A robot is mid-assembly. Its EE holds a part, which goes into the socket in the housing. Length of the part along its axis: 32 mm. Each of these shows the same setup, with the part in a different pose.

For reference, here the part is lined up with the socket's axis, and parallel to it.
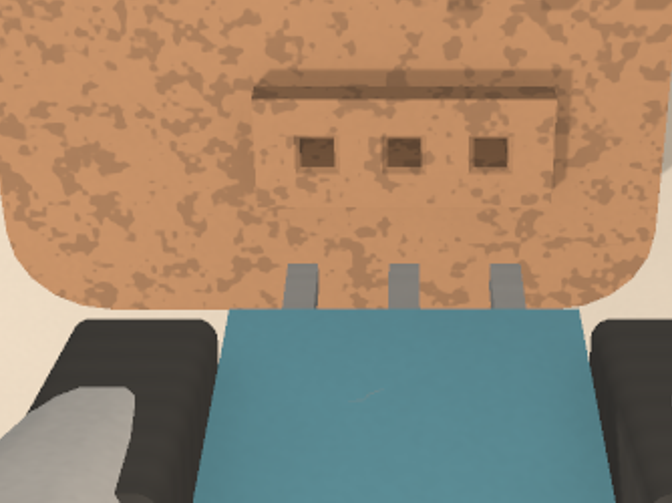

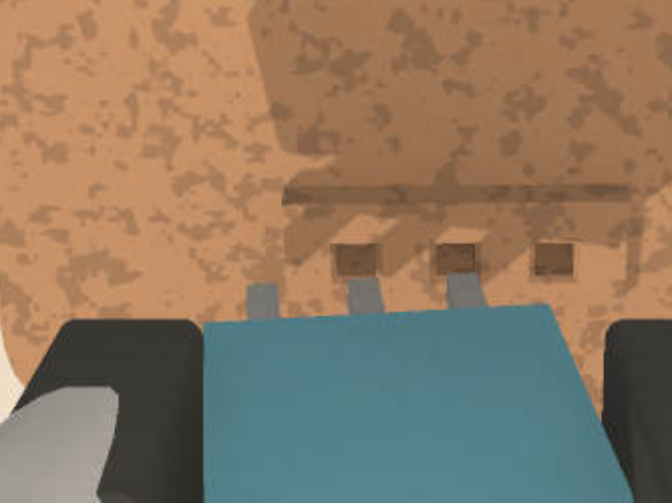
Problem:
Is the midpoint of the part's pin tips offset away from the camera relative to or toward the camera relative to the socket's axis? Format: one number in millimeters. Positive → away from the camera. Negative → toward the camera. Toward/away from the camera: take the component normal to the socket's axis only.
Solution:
1.3
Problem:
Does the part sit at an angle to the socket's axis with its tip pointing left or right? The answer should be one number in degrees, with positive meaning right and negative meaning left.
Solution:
-8

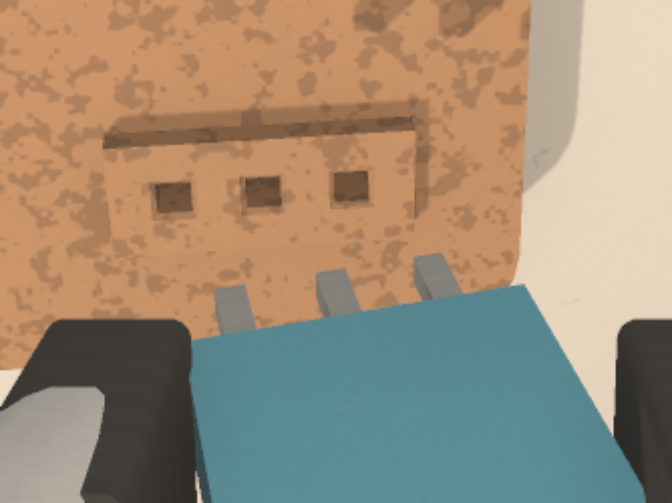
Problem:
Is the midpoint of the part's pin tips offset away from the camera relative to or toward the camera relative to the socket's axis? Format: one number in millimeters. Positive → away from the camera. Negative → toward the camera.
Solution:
-1.6
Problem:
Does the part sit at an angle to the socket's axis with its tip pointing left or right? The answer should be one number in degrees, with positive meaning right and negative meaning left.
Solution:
-8

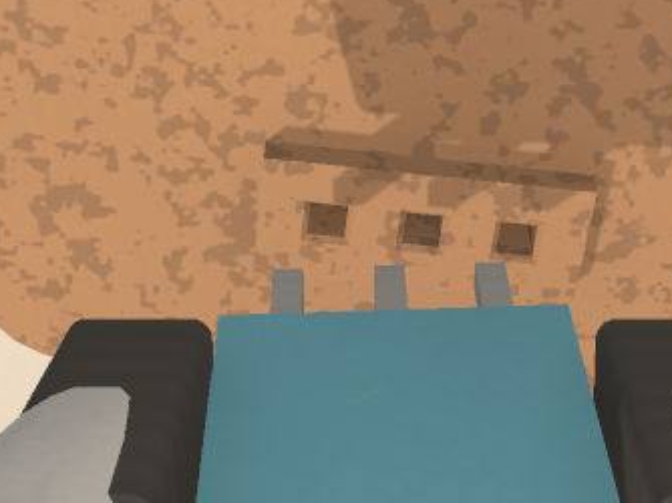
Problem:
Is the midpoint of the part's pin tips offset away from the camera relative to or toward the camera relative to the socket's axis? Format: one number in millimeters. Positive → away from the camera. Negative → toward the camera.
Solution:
0.0
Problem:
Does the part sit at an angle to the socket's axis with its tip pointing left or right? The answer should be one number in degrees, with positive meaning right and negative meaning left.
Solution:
-3

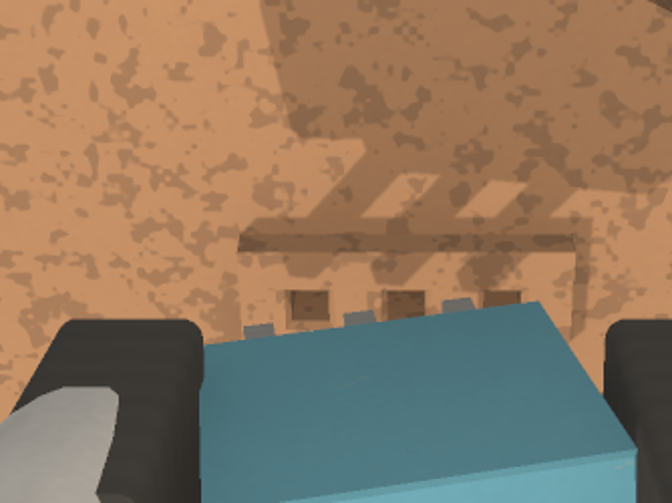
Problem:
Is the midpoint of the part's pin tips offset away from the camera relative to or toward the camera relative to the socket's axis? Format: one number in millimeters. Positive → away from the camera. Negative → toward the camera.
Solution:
-1.0
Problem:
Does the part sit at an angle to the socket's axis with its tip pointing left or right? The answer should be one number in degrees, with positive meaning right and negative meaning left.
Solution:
-9

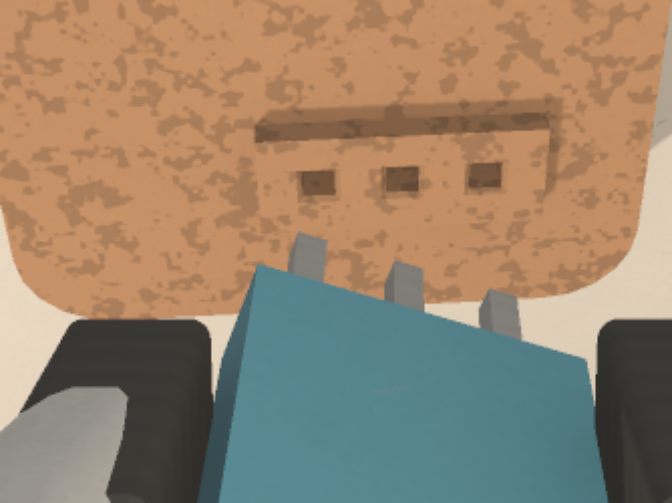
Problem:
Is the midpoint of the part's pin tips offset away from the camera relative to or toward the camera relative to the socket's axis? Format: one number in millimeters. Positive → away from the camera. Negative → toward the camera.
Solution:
-8.1
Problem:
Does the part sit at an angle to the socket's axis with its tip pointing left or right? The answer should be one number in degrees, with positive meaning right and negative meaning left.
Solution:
4

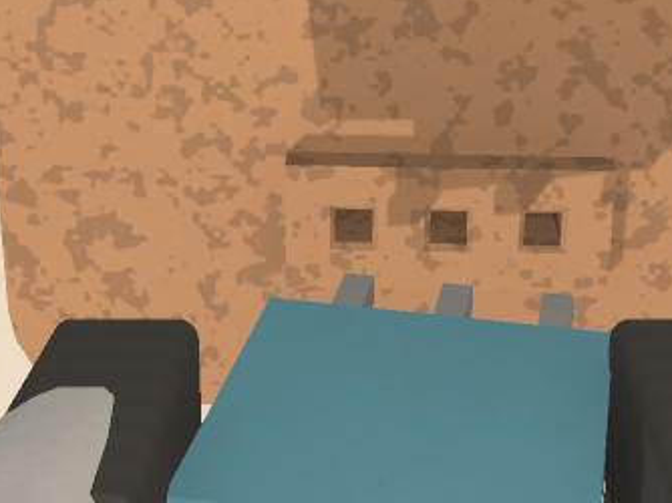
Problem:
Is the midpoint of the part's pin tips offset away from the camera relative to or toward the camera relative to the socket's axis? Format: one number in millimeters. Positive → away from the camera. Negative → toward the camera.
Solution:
2.2
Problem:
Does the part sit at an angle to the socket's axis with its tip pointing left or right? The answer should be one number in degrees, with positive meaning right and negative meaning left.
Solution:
11

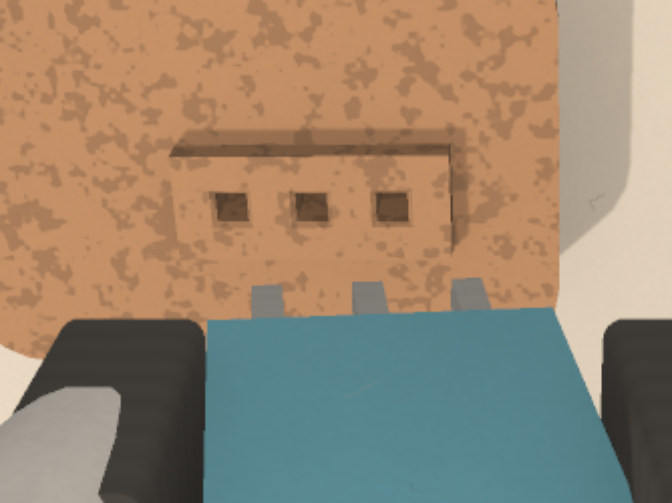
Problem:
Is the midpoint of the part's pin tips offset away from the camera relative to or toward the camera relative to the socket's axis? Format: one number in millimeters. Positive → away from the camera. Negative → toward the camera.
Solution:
-7.1
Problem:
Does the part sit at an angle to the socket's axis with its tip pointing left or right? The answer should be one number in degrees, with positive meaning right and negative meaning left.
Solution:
-11
